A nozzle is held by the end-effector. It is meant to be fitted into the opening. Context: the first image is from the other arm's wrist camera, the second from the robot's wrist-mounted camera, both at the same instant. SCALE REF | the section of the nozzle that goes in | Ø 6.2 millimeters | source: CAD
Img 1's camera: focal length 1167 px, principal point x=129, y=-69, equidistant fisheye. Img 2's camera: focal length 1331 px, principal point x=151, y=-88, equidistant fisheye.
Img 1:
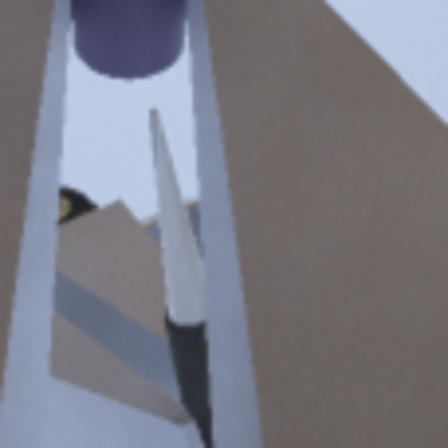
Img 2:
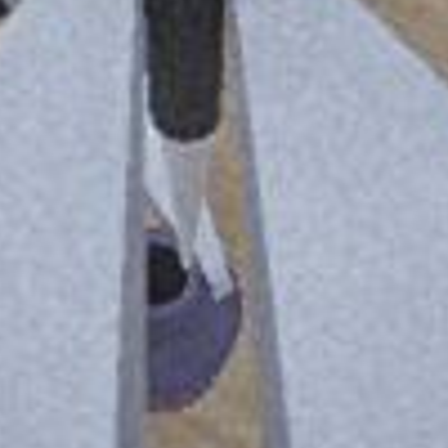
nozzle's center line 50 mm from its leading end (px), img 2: x=184, y=17
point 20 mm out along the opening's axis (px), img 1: x=129, y=154
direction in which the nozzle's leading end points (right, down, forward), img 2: [0.03, 0.70, 0.72]
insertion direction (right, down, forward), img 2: [0.01, 0.41, 0.91]
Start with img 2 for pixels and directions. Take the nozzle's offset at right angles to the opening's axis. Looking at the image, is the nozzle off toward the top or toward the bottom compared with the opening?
It's off toward the bottom of the image.
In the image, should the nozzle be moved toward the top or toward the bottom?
Top
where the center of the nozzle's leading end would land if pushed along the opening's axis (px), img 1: x=155, y=23
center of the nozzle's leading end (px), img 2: x=187, y=264
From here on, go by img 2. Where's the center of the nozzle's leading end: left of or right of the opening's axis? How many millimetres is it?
right, 4.2 mm
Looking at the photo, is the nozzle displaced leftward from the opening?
No
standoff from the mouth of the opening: 15.2 mm
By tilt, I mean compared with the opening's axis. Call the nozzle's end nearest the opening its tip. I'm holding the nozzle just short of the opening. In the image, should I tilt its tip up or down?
Up
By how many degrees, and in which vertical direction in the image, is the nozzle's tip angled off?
20.2° down
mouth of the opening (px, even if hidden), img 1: x=129, y=41
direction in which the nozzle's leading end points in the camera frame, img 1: [-0.17, -0.92, -0.36]
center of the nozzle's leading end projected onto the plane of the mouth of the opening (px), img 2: x=185, y=280
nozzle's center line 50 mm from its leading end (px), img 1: x=207, y=395
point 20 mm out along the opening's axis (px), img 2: x=154, y=251
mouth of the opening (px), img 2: x=156, y=274
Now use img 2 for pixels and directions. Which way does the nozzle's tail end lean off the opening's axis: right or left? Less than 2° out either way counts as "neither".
neither
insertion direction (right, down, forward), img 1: [0.00, -0.78, -0.63]
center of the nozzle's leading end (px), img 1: x=153, y=110
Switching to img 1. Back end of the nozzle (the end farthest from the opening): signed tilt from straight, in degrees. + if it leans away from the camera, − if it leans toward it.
-17.6°
